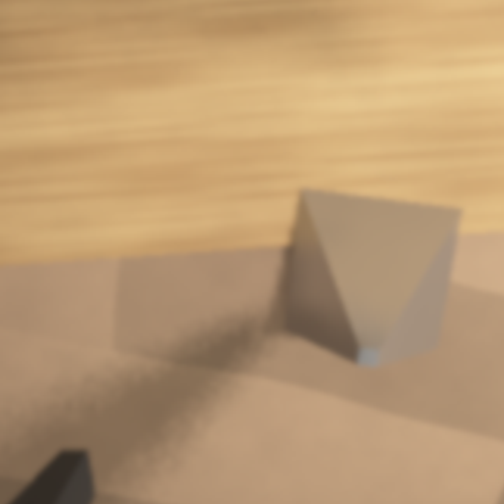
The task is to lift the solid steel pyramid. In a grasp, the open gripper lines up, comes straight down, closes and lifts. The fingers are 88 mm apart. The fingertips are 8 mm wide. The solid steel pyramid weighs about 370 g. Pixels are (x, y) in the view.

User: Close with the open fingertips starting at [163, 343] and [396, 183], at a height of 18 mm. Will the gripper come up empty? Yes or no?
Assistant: Yes
